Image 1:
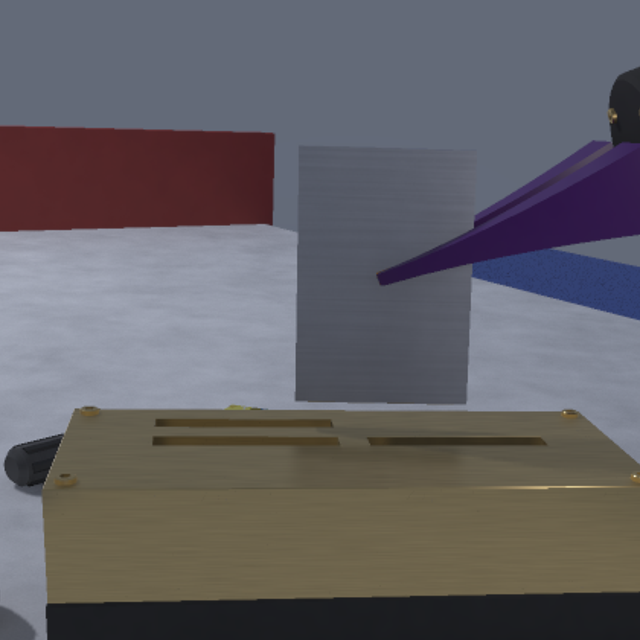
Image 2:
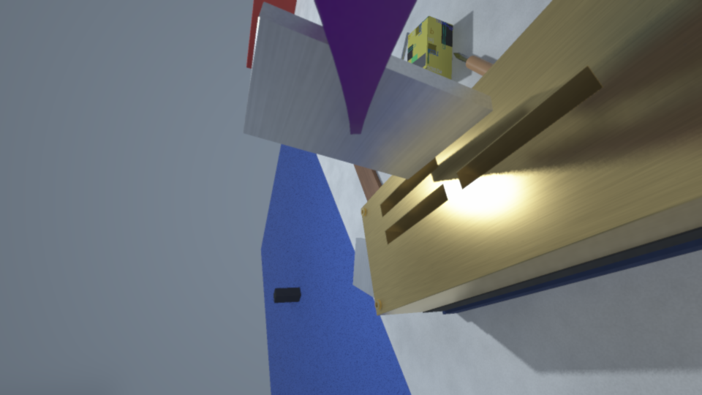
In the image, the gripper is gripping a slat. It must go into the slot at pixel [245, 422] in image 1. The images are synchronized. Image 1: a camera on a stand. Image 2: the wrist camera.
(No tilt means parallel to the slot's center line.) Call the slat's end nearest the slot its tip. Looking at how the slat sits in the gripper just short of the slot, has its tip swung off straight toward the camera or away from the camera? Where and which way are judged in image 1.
Its tip has swung 9.6° toward the camera.

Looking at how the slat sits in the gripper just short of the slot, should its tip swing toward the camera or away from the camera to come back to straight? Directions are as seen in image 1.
Its tip should swing 9.6° away from the camera.

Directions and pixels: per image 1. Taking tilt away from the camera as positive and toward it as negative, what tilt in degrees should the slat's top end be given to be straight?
-9.6°

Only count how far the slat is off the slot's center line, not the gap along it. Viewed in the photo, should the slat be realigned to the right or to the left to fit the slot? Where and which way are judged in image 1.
Left

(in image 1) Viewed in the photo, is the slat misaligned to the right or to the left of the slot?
Right

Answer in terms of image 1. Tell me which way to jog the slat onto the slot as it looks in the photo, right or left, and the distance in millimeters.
Left, 44 millimeters
